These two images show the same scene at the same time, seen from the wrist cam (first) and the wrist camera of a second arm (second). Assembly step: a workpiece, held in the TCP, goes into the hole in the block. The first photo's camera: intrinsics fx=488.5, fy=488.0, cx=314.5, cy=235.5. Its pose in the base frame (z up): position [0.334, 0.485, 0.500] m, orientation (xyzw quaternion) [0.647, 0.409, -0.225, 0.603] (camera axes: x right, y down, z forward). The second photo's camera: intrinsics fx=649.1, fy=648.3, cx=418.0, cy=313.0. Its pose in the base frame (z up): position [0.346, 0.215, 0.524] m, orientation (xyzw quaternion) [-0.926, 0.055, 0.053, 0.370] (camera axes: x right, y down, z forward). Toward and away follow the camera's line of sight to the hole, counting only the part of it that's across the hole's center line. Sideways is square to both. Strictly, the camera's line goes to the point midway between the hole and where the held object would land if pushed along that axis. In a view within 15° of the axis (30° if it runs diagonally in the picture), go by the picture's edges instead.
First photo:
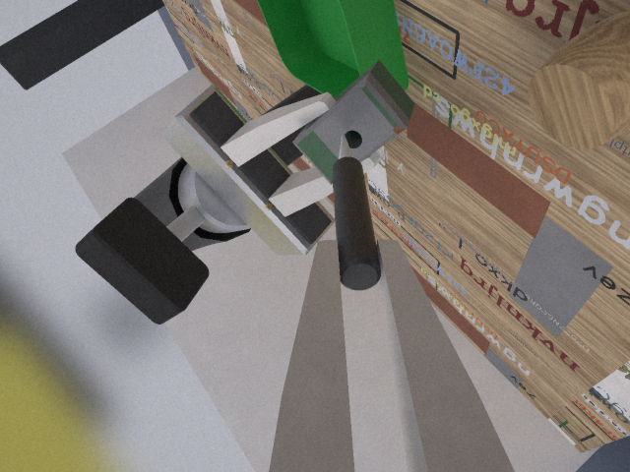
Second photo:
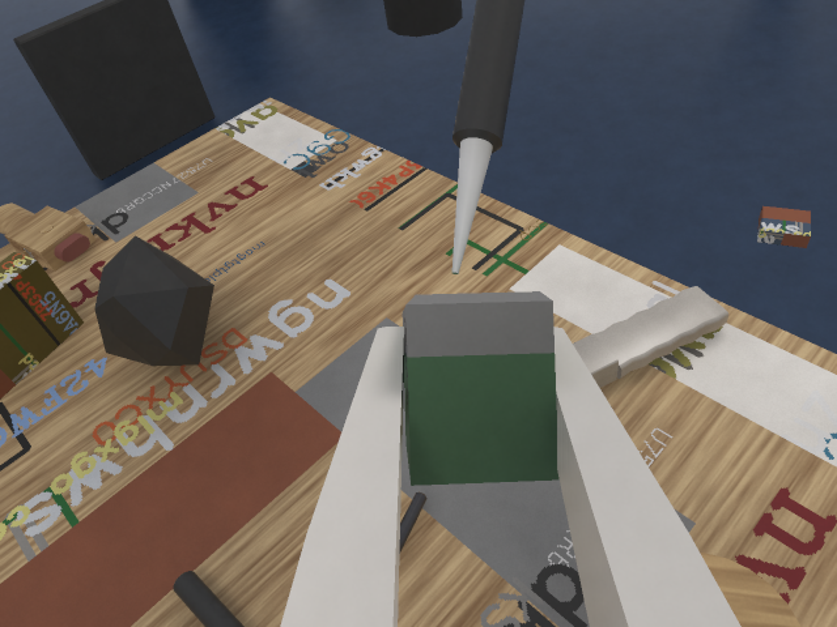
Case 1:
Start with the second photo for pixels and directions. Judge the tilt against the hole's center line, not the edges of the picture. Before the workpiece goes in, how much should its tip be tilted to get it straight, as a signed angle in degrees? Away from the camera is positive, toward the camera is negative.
+11°

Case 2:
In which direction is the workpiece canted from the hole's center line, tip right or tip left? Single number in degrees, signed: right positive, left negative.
-11

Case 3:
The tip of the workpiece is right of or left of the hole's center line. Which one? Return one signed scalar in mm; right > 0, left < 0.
-4

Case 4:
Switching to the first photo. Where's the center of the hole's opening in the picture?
(352, 139)

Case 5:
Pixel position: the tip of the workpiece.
(343, 136)

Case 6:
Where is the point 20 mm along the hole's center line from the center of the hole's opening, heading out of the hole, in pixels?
(341, 160)

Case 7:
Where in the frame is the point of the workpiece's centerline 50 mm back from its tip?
(351, 204)

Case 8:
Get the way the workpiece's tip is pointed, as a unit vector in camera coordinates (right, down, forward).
[0.00, -0.57, 0.82]

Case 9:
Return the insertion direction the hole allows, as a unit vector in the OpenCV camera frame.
[0.26, -0.53, 0.81]

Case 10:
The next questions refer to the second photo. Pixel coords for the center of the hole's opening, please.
(477, 299)

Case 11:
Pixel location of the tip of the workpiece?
(455, 273)

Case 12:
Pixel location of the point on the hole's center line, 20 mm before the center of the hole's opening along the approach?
(473, 197)

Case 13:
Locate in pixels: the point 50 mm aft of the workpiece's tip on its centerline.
(492, 48)

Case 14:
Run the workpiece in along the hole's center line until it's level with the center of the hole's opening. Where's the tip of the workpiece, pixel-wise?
(456, 299)

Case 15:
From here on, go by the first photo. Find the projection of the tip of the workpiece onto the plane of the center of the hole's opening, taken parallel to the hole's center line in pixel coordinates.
(346, 131)

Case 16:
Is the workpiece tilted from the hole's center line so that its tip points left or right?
left

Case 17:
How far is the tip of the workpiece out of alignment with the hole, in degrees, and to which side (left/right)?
15 degrees, left

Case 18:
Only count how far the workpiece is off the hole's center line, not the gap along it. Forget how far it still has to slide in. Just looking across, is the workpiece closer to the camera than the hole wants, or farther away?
closer

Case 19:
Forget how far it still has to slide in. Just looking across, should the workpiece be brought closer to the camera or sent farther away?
farther away
